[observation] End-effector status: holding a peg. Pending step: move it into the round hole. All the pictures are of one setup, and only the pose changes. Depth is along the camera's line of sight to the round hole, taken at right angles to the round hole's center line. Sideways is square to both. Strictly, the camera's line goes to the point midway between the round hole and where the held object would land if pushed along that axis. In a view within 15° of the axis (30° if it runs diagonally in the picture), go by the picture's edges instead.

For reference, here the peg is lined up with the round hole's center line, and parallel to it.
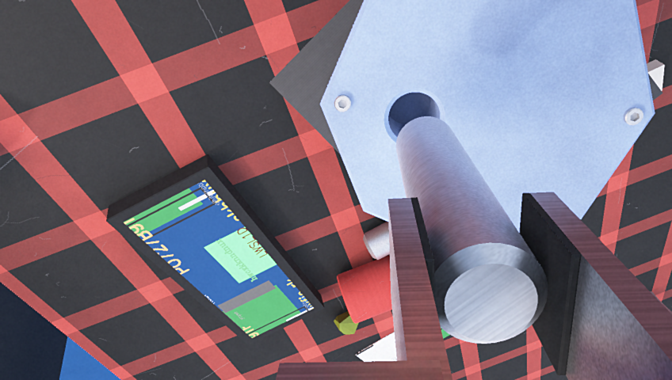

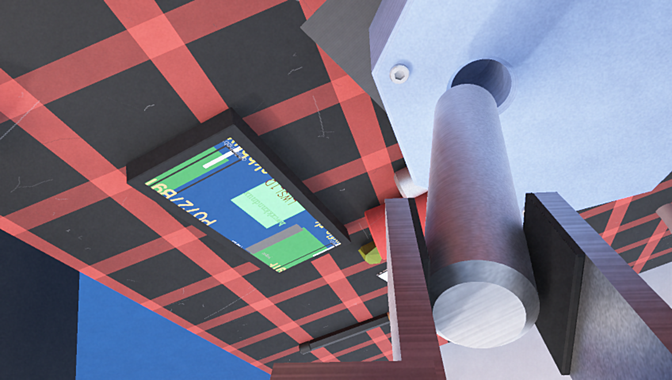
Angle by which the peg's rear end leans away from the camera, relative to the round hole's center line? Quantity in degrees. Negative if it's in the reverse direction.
-9
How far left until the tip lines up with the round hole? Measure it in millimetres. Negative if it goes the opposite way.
-6
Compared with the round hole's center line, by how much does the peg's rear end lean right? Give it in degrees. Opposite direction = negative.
-6
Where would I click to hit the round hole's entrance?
(481, 89)
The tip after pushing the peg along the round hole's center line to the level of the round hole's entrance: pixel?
(457, 91)

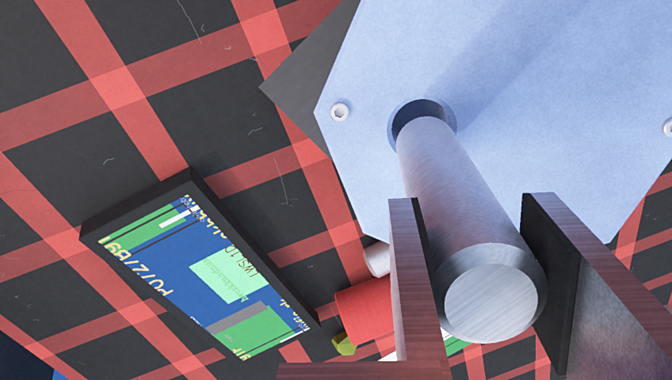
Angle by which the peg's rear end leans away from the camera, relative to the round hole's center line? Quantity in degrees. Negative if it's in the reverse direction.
0
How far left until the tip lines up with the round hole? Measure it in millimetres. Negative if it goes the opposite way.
-1
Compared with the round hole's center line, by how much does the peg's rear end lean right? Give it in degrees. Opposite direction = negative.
0
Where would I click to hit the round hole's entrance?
(421, 129)
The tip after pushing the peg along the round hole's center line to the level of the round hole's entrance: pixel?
(421, 135)

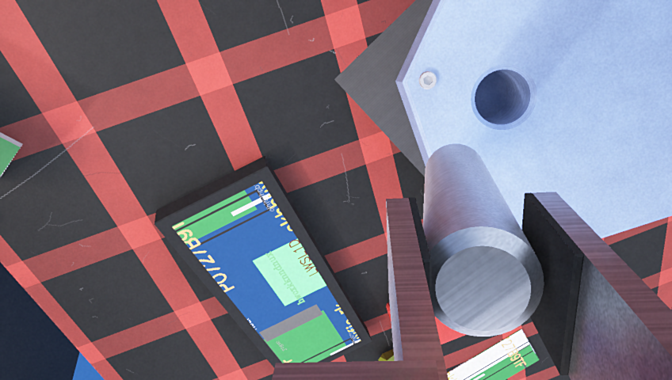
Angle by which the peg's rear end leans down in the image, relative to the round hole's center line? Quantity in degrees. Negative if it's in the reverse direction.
1
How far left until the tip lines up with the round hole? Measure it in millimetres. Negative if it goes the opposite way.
-18
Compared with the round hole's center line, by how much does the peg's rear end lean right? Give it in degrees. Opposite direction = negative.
-7
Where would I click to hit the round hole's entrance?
(503, 97)
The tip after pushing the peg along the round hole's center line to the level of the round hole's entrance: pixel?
(442, 158)
